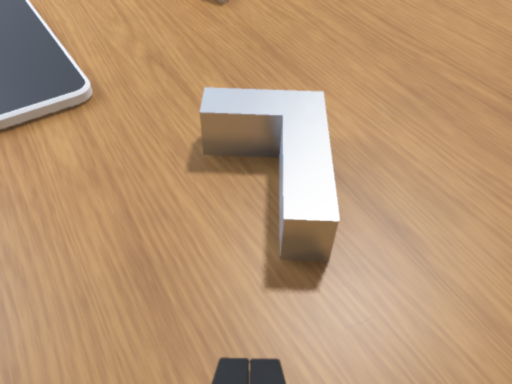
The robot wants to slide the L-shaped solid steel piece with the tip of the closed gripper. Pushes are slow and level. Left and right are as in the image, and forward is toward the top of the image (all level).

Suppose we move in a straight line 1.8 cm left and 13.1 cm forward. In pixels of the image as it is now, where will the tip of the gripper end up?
[216, 114]

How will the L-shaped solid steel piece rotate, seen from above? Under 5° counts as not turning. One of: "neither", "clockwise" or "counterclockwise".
clockwise
